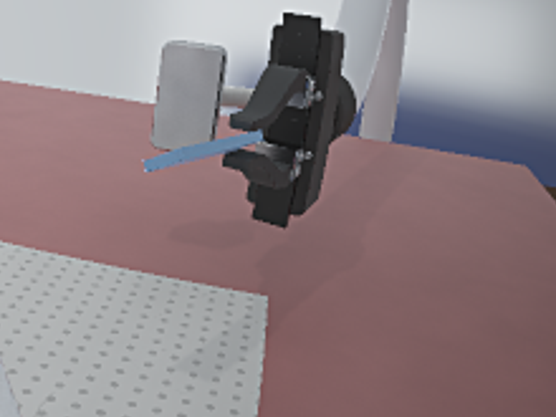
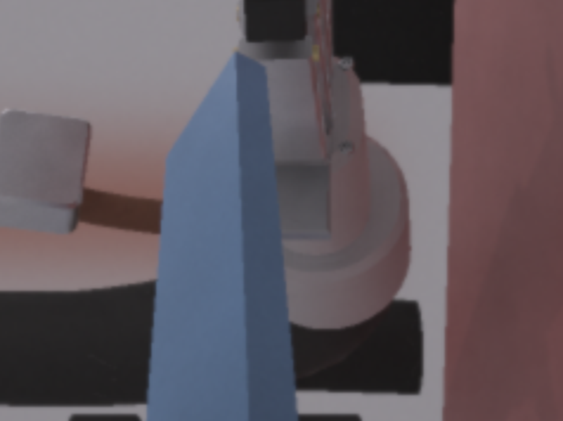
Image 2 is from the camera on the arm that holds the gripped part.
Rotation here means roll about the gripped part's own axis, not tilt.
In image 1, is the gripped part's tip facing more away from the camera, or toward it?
toward
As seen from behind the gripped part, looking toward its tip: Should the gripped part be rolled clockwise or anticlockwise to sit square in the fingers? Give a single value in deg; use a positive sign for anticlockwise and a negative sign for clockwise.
30
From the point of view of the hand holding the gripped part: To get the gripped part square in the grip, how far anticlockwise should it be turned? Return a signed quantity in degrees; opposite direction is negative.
30
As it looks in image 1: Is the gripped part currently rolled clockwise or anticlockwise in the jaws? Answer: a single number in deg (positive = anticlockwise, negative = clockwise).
30
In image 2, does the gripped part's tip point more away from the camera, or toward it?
away
